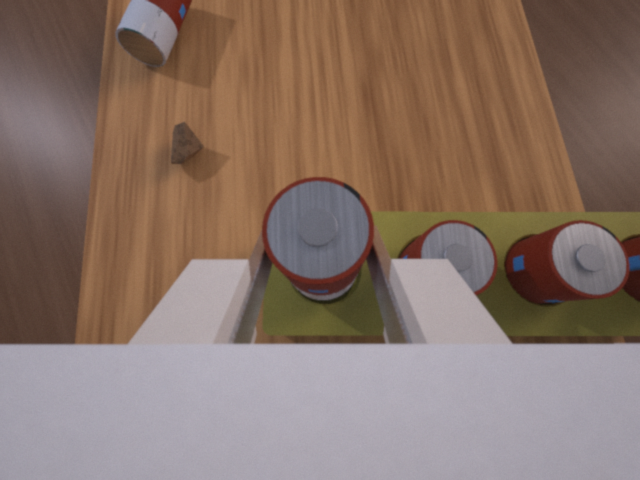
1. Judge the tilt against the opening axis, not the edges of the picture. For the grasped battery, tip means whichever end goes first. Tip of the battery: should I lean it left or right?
Left.
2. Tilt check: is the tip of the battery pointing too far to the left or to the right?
right
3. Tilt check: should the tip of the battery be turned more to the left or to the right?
left
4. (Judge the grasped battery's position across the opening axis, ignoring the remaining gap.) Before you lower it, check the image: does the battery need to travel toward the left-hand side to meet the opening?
No
